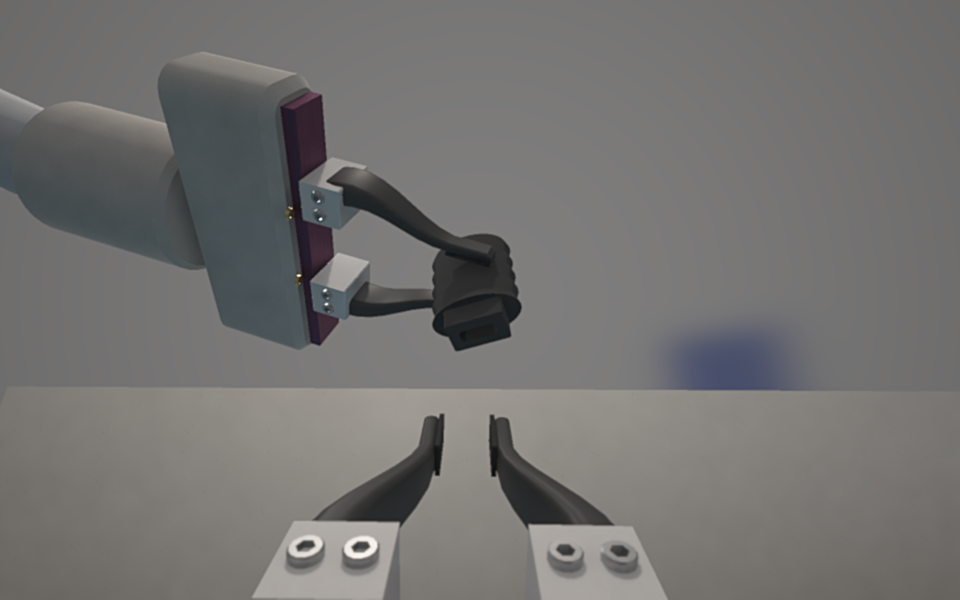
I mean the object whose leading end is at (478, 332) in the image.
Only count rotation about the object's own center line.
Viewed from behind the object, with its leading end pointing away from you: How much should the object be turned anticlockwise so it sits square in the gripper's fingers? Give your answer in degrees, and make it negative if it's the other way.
24
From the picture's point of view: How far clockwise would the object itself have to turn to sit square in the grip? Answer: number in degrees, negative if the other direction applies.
24
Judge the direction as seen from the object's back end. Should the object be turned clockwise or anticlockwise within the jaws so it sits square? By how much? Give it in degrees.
Anticlockwise, 24°
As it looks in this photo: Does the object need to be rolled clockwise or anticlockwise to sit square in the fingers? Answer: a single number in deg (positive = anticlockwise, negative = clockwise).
-24
